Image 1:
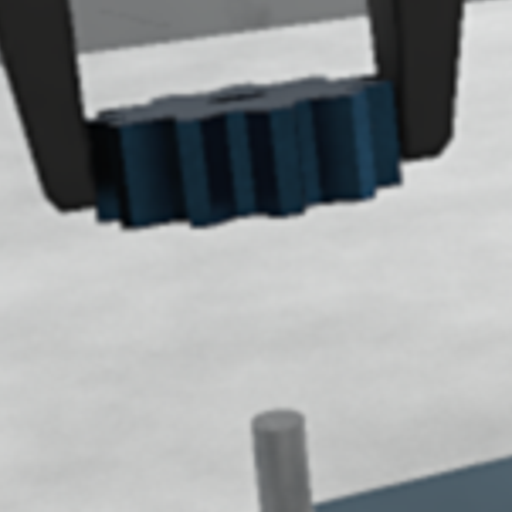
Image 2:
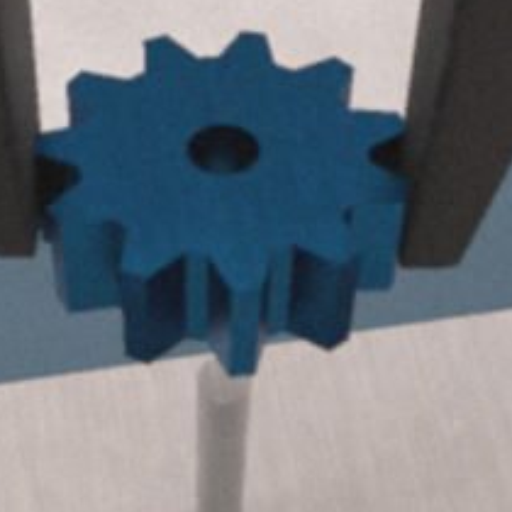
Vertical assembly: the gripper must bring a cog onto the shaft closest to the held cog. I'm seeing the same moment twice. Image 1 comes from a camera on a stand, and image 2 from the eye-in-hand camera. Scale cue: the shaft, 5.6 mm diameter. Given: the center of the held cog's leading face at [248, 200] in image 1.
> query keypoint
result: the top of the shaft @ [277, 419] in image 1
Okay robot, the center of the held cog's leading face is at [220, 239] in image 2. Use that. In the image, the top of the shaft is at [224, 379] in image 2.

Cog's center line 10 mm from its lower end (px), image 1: [236, 100]
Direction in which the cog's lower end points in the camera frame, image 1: [0.14, 0.96, 0.26]
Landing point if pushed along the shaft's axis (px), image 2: [216, 378]
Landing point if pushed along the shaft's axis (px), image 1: [269, 420]
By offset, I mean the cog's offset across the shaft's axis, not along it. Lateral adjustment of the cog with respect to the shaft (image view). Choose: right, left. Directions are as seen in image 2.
Right
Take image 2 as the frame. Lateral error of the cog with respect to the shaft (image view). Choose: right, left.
Left
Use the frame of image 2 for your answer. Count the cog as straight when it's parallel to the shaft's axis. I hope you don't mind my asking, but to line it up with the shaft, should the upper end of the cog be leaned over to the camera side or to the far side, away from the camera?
Camera side
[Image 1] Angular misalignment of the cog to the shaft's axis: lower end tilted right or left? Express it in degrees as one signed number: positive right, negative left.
1
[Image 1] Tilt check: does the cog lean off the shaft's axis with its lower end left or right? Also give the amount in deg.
1° right
